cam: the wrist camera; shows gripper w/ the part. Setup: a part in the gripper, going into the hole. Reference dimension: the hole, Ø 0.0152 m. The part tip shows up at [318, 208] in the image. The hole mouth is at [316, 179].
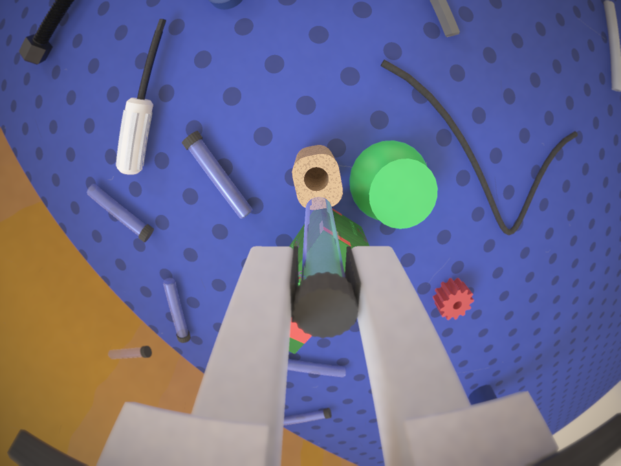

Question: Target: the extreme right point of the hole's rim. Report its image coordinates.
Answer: [328, 179]

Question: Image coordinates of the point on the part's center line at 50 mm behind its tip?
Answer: [322, 258]

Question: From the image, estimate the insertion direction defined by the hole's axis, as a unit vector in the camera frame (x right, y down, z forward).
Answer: [0.00, -0.41, 0.91]

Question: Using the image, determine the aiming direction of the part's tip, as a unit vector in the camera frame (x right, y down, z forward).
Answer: [0.01, -0.41, 0.91]

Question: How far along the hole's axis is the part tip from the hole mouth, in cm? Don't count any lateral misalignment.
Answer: Hard to tell when looking along the axis: probably 3.10 to 4.90 cm. A side view would help.

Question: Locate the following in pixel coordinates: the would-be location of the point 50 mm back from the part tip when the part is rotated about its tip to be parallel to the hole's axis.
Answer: [323, 258]

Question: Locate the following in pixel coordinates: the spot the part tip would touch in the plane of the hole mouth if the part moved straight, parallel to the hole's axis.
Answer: [316, 187]

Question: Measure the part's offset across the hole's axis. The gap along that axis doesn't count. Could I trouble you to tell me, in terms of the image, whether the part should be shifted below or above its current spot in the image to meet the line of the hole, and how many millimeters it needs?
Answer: Above, 5.6 mm

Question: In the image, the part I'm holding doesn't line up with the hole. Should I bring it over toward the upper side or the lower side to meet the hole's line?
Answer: upper

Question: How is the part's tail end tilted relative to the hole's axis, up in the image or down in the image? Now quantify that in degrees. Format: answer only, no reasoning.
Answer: 0°

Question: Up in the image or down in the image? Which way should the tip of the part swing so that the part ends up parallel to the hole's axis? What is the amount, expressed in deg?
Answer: 0°
